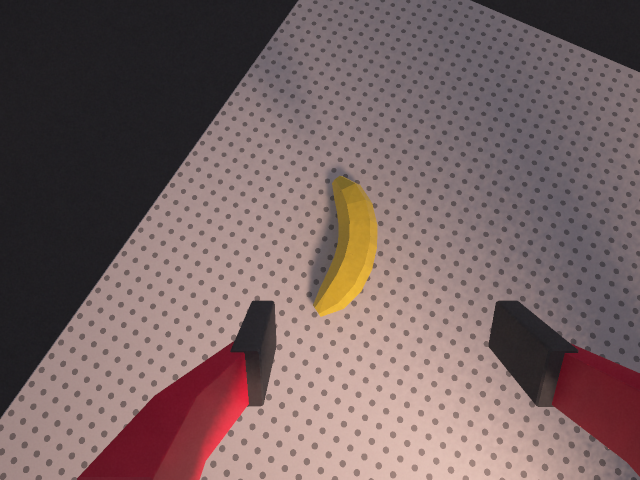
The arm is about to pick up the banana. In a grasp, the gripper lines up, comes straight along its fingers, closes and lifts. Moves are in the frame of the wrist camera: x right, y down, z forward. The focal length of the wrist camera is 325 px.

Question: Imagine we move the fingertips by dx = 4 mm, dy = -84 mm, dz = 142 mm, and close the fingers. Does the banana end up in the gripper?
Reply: No

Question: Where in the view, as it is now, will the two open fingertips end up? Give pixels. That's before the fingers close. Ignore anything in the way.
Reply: (304, 176) and (404, 175)

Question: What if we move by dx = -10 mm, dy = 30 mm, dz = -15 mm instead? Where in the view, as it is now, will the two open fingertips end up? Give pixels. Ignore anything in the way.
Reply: (238, 423) and (483, 424)

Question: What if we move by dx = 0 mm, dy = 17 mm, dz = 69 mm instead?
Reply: (291, 321) and (429, 321)
